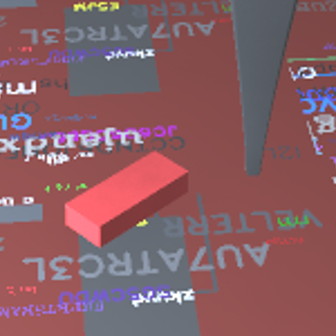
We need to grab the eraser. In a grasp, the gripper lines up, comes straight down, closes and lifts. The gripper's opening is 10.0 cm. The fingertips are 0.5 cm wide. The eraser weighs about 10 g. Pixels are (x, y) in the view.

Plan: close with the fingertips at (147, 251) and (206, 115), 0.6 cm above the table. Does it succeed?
No.
